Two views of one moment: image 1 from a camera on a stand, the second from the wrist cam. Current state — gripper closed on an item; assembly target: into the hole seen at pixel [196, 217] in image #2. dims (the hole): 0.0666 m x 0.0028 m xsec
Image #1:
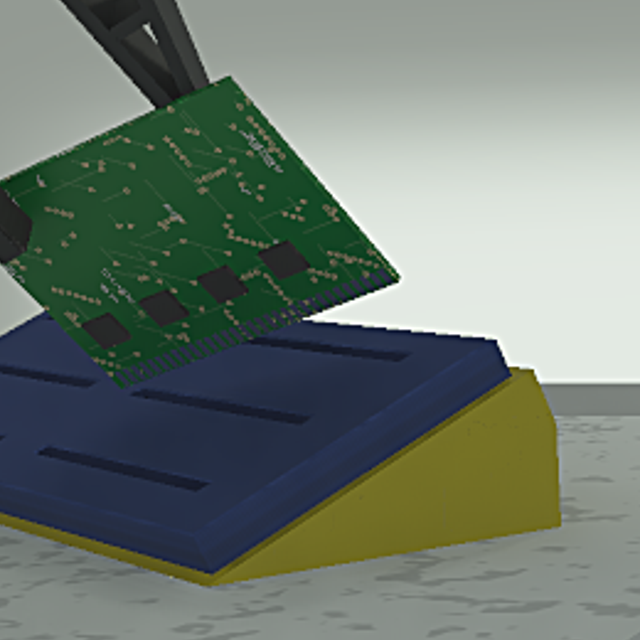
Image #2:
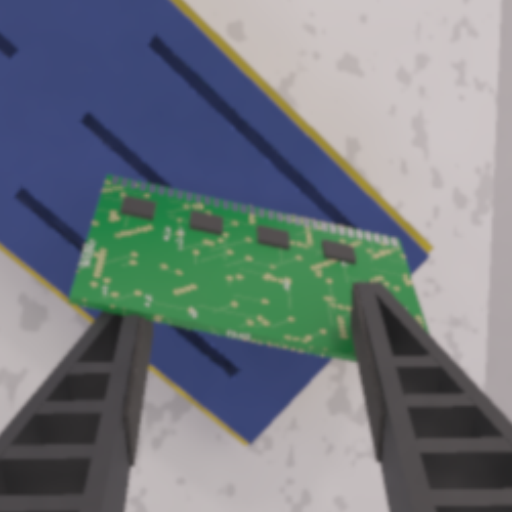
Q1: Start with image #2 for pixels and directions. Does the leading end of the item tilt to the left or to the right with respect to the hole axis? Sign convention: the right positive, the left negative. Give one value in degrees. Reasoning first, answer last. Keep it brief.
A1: Leading end at [254, 210]
30 mm back along its center line: [257, 283]
If it were straight, that would be at [287, 240]
The difference has a component of 27.6 px to the left
At about 5.25 px/mm, that's 27.6 / 5.25 = 5.3 mm
Its tail end leans asin(5.3 / 30) = 10° that way, so its leading end points to the right
Answer: 10
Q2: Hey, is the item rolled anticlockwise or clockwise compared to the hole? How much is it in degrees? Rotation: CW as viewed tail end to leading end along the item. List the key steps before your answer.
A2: Across its leading end, its midline runs from [112, 178] to [392, 240]
Matched to the hole, that would run from [146, 113] to [350, 296]
So it's rolled about 31° anticlockwise
Answer: 31° anticlockwise
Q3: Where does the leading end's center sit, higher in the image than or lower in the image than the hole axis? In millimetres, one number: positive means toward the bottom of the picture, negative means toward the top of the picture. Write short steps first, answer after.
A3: Leading end at [254, 210], hole at [196, 217]
Gap along the axis ≈ 9.0 mm
Pushed straight in, it lands at [246, 202]
Its miss has a component of 13.1 px toward the top of the picture
Scale that way ≈ 4.34 px/mm
Offset = 13.1 / 4.34 = 3.0 mm
Answer: -3.0
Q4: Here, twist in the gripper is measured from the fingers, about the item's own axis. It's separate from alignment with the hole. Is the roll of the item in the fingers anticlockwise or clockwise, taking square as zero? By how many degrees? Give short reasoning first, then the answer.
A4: Across its leading end, its midline runs from [112, 178] to [392, 240]
Square in the fingers, that would run from [110, 214] to [400, 206]
So it's rolled about 16° clockwise
Answer: 16° clockwise
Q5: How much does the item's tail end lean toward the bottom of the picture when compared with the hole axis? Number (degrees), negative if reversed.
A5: 16
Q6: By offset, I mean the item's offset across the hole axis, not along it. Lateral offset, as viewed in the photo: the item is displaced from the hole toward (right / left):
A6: Right
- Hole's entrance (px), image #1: [216, 404]
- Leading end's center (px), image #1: [256, 335]
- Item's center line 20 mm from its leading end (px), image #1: [186, 258]
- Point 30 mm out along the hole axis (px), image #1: [145, 256]
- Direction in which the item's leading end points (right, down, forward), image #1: [0.54, 0.66, 0.52]
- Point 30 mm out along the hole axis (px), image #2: [218, 247]
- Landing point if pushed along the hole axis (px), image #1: [277, 379]
